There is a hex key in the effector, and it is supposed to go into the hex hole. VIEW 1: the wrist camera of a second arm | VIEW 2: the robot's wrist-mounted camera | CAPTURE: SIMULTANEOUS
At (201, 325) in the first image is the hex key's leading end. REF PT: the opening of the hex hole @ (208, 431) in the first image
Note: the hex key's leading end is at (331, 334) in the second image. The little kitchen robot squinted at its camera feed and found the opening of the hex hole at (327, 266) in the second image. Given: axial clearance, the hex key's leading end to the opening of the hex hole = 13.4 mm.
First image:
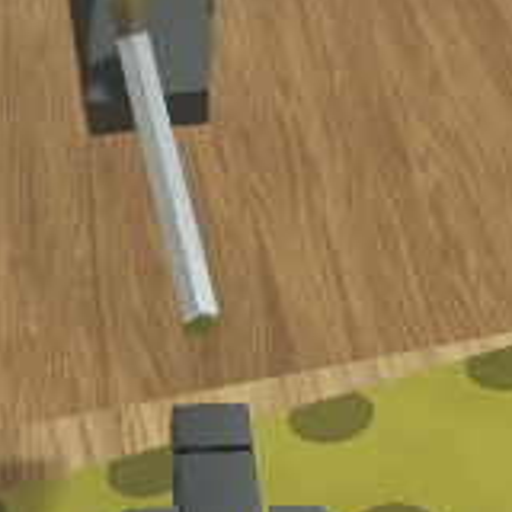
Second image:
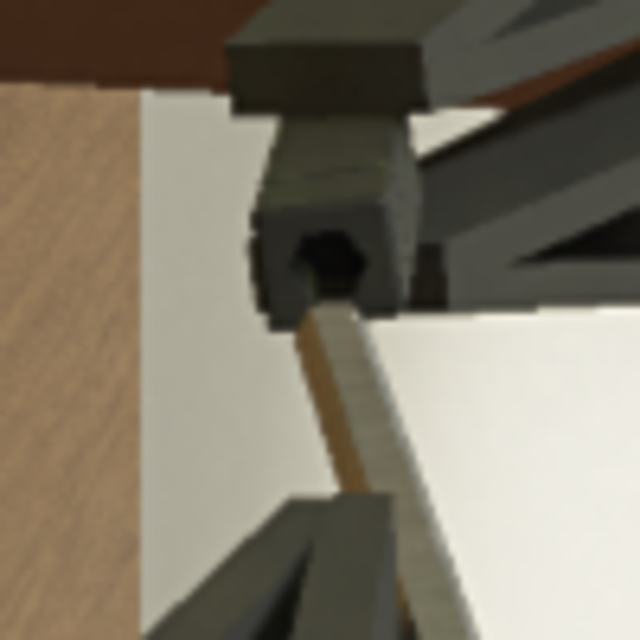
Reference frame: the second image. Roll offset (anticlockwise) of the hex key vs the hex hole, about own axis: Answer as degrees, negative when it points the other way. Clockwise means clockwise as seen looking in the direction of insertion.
-6

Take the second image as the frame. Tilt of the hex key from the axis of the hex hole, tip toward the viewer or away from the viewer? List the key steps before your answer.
Tip at (331, 334)
30 mm back along its center line: (423, 608)
If it were straight, that would be at (289, 546)
The difference has a component of 40.8 px away from the viewer
At about 22.42 px/mm, that's 40.8 / 22.42 = 1.8 mm
Its back end leans asin(1.8 / 30) = 3° that way, so its tip points toward the viewer
Answer: toward

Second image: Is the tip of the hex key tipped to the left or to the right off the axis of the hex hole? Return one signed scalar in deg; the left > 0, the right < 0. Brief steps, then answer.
Tip at (331, 334)
30 mm back along its center line: (423, 608)
If it were straight, that would be at (289, 546)
The difference has a component of 143.6 px to the right
At about 23.71 px/mm, that's 143.6 / 23.71 = 6.1 mm
Its back end leans asin(6.1 / 30) = 12° that way, so its tip points to the left
Answer: 12
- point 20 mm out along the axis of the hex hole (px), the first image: (194, 289)
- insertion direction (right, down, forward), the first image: [0.07, 0.64, -0.77]
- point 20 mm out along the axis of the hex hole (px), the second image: (303, 382)
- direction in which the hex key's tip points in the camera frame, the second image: [-0.19, -0.31, 0.93]
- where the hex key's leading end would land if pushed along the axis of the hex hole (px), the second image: (345, 259)
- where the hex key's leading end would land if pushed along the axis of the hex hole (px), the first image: (211, 422)

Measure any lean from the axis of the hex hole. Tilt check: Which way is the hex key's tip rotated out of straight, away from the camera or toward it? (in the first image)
The tip is rotated 10° away from the camera.

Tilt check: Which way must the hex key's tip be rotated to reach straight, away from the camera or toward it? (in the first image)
The tip must be rotated 10° toward the camera.
